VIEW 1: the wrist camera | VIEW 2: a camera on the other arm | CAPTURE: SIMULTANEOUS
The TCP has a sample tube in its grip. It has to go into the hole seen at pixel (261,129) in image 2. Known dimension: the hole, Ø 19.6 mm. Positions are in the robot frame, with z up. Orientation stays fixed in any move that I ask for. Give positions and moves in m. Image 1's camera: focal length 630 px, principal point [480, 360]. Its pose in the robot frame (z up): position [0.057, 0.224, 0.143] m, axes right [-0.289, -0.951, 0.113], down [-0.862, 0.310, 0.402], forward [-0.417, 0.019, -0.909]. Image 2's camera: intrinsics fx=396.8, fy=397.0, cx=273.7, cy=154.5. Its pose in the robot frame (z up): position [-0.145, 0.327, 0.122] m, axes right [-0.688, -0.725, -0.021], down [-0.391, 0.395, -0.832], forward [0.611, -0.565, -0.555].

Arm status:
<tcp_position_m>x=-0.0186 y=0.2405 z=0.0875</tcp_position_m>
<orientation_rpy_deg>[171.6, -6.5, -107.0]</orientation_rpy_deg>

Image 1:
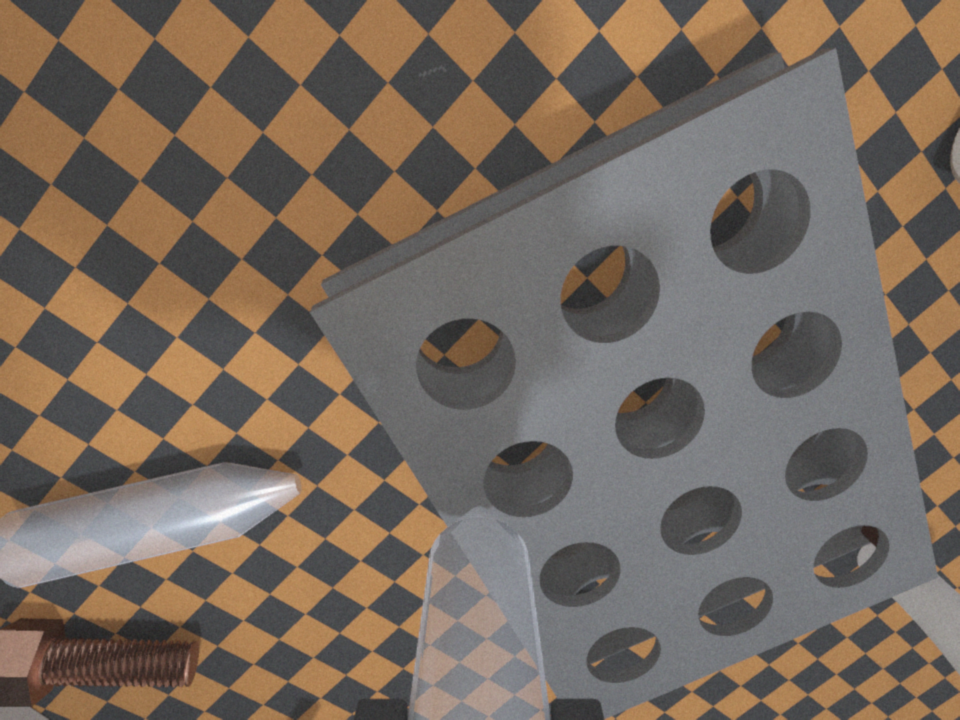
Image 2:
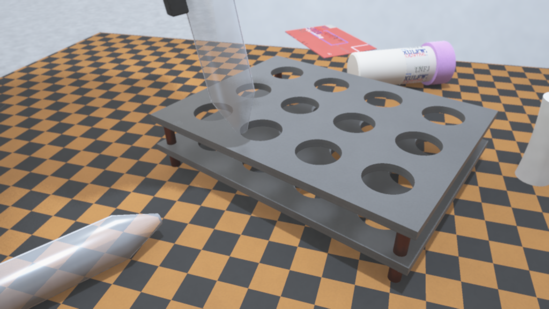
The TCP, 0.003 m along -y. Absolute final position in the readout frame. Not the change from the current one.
x=-0.0186 y=0.2375 z=0.0875
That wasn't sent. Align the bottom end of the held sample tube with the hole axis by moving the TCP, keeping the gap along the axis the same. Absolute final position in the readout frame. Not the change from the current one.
x=-0.0171 y=0.2283 z=0.0875
